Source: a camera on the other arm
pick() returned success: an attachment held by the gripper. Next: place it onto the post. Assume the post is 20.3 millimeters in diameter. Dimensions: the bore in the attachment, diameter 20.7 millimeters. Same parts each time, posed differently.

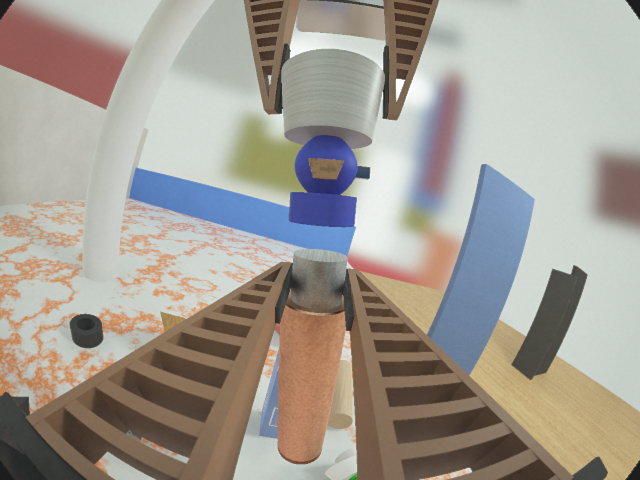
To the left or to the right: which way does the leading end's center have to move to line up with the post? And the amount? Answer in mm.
right, 1.0 mm
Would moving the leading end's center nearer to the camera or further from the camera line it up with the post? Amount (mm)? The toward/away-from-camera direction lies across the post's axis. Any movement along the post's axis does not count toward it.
nearer, 1.8 mm
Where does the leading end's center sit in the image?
(321, 223)

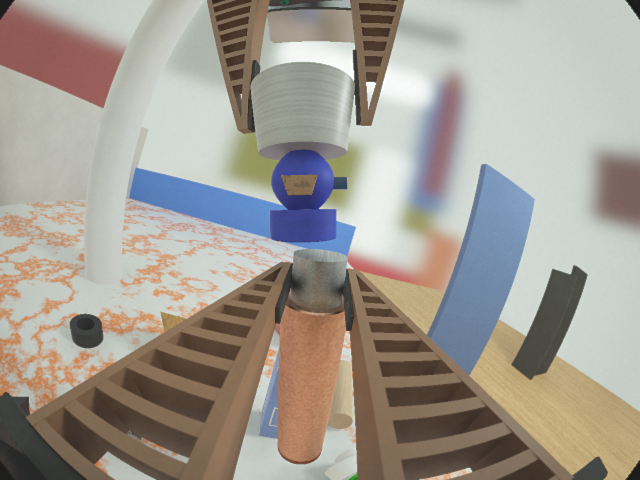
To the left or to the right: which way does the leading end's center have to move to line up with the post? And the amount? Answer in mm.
right, 7.1 mm
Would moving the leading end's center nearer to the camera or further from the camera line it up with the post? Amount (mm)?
nearer, 1.4 mm
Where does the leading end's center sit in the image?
(303, 237)
